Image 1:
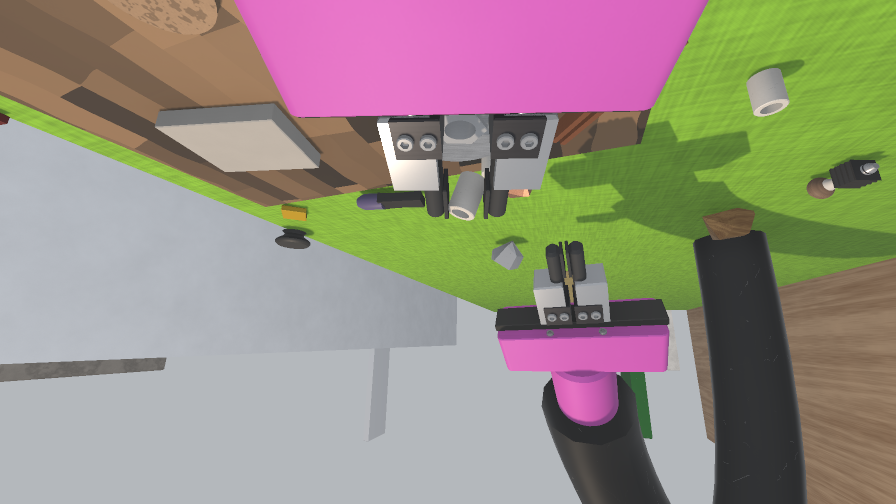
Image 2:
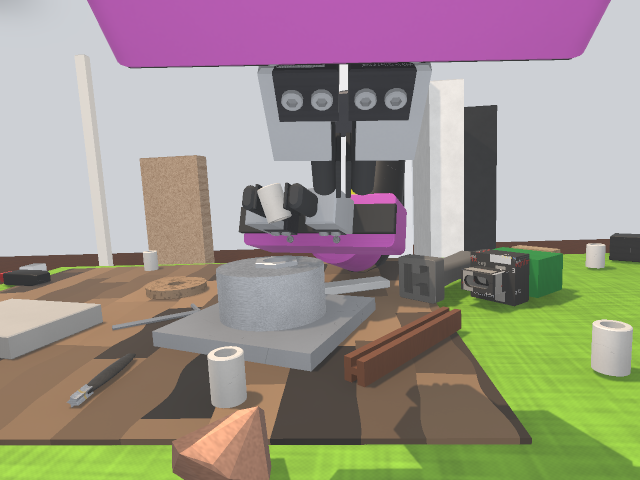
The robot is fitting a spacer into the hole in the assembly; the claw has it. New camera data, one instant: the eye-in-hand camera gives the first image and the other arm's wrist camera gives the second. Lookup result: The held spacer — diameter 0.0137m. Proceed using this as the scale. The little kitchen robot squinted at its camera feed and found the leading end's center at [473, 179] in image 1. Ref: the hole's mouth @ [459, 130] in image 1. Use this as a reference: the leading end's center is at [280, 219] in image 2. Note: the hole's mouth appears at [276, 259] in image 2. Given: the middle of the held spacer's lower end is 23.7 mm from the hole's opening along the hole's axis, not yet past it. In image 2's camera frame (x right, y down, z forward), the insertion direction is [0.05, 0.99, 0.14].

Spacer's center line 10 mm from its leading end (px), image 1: [466, 197]
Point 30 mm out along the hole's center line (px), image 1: [459, 186]
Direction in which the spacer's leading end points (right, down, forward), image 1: [0.34, -0.91, 0.25]
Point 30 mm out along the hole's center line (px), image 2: [273, 207]
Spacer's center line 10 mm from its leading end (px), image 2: [274, 202]
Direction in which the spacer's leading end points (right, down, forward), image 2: [0.34, 0.94, -0.02]
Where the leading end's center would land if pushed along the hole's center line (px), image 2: [282, 261]
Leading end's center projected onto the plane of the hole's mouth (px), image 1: [473, 136]
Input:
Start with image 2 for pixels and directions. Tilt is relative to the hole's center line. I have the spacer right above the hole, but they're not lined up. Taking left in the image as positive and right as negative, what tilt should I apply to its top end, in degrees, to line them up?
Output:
-16°
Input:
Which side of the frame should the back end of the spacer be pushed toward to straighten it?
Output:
Right
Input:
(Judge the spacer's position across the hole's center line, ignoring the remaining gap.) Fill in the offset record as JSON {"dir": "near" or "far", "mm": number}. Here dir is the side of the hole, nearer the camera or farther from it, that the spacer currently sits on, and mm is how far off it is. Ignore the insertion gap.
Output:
{"dir": "near", "mm": 8}
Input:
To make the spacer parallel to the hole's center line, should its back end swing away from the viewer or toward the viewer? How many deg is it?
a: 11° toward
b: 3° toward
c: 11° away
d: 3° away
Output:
a
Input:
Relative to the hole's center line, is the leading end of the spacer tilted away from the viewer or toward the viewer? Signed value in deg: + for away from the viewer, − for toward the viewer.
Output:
-11
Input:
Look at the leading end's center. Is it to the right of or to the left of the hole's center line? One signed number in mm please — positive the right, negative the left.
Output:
3
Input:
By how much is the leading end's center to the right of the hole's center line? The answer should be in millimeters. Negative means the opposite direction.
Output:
3
